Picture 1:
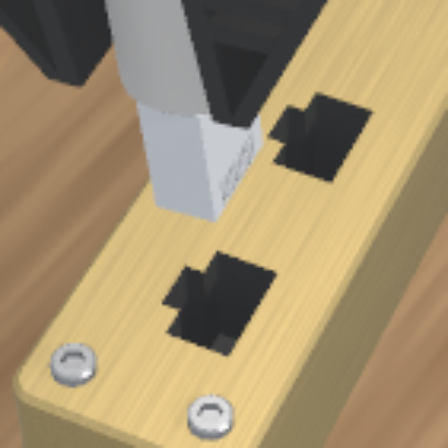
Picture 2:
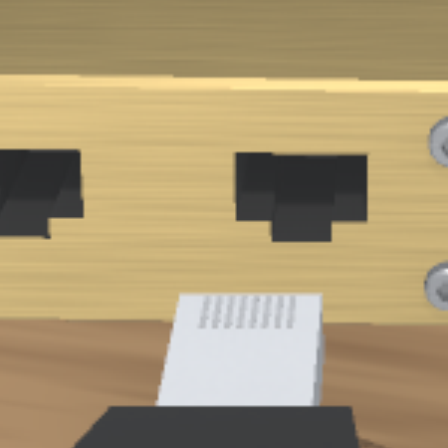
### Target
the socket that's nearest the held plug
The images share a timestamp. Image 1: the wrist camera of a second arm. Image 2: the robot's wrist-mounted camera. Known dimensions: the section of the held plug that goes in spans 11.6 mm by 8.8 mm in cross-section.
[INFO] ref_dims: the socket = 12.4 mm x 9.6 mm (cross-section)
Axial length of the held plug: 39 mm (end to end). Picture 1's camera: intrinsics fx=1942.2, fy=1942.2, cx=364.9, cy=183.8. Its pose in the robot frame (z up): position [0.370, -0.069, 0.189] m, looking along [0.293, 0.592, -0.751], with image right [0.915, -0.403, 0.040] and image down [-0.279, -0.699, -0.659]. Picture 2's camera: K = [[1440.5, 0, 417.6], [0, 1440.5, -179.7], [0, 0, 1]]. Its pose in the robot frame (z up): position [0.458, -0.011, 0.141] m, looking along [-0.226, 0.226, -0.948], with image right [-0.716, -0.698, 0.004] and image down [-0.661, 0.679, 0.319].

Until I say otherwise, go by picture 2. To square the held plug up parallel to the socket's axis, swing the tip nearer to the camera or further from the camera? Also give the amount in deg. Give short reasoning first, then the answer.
If it were straight, the held plug would be seen about 38° from end-on
It's seen about 44° from end-on
Its tail end leans 44 - 38 = 6° further from the camera, so its tip points nearer to the camera
Final answer: 6 degrees further
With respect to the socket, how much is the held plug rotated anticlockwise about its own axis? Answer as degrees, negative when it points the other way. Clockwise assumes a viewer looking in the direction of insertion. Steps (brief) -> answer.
Across its tip, its midline runs from (183, 323) to (323, 323)
Matched to the socket, that would run from (183, 322) to (323, 324)
So it's rolled about 1° anticlockwise
Final answer: 1
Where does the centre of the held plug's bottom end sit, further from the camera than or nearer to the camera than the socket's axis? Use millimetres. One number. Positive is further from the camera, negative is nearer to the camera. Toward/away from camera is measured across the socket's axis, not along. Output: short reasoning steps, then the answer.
Picture 2: tip at (253, 323), socket at (301, 188)
Picture 1: tip at (210, 176), socket at (222, 302)
Let g be the gap along the axis, d the offset away from picture 2's camera, and s the offset to the right in picture 2
s ≈ -2.5 mm
In picture 2 it looks 11.2 mm out along the axis: 0.55 g + 0.84 d + 0.01 s = 11.2
In picture 1 it looks -0.9 mm across the axis (right is positive): -0.82 d - 0.57 s = -0.9
Solving: g = 16.1 mm, d = 2.8 mm
Final answer: 2.8
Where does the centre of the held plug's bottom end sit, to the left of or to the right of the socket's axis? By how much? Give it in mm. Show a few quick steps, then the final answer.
Tip at (253, 323), socket at (301, 188)
Gap along the axis ≈ 16.2 mm
Pushed straight in, it lands at (271, 210)
Its miss has a component of 26.5 px to the left
Scale that way ≈ 10.74 px/mm
Offset = 26.5 / 10.74 = 2.5 mm
Final answer: 2.5 mm left
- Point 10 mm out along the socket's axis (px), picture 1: (221, 242)
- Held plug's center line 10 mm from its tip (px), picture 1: (199, 105)
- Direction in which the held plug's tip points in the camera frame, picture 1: [0.05, 0.69, 0.72]
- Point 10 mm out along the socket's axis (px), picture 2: (292, 252)
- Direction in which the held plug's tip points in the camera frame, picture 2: [0.00, -0.41, 0.91]
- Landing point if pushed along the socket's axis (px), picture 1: (213, 276)
